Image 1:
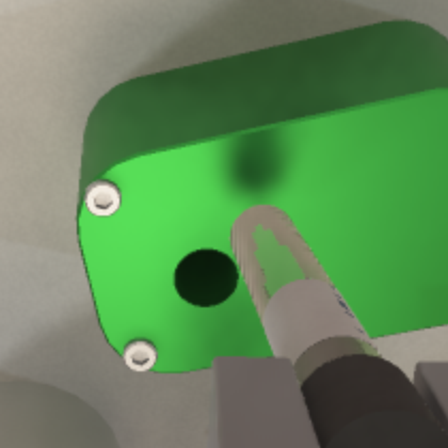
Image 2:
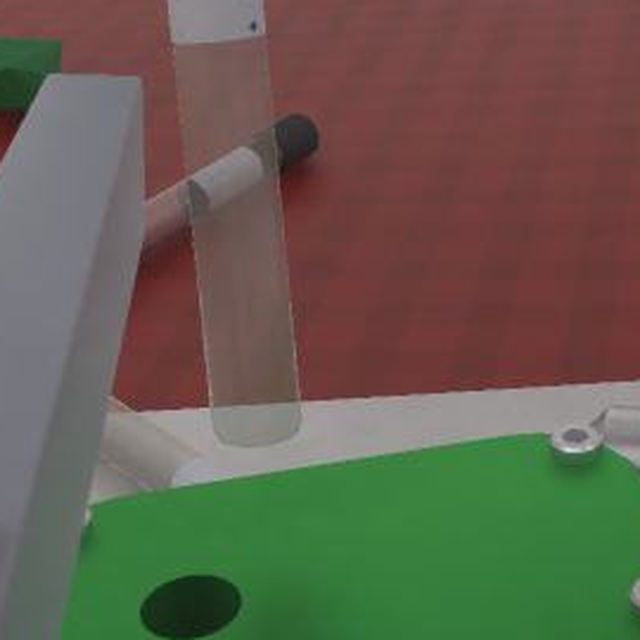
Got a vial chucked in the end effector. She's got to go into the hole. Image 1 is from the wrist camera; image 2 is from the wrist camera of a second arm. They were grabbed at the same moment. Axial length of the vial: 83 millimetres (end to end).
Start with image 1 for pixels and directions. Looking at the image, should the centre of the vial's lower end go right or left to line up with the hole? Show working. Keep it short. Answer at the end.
Tip at [261, 235], hole at [205, 278]
Gap along the axis ≈ 11.8 mm
Pushed straight in, it lands at [254, 203]
Its miss has a component of 60.7 px right
Scale that way ≈ 6.56 px/mm
Offset = 60.7 / 6.56 = 9.3 mm
Answer: left

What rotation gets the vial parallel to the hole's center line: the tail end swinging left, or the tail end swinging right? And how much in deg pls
left, 3 deg

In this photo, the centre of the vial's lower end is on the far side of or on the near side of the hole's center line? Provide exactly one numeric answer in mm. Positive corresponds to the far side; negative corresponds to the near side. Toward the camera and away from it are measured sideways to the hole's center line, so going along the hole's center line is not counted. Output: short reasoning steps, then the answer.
Image 1: tip at [261, 235], hole at [205, 278]
Image 2: tip at [258, 432], hole at [190, 606]
Let g be the gap along the axis, d the offset away from image 1's camera, and s the offset to the right in image 1
s ≈ 9.3 mm
In image 1 it looks -5.0 mm out along the axis: 0.44 g + 0.9 d - 0.05 s = -5.0
In image 2 it looks 15.5 mm out along the axis: 0.81 g - 0.59 d - 0.04 s = 15.5
Solving: g = 11.7 mm, d = -10.8 mm
Answer: -10.8

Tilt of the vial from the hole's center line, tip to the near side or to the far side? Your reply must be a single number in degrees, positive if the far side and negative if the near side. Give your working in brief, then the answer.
If it were straight, the vial would be seen about 24° from end-on
It's seen about 15° from end-on
Its tail end leans 24 - 15 = 9° to the near side, so its tip points to the far side
Answer: 9
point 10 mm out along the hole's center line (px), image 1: [209, 307]
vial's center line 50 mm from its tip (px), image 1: [318, 344]
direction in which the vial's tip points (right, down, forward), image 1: [0.05, -0.34, 0.94]
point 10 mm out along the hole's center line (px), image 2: [175, 520]
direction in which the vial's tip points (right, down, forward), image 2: [0.10, 0.98, 0.15]
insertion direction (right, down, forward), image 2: [0.14, 0.94, 0.32]
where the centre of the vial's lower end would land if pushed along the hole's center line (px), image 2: [273, 529]

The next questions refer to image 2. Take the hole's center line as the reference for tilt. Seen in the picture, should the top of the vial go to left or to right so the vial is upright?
left
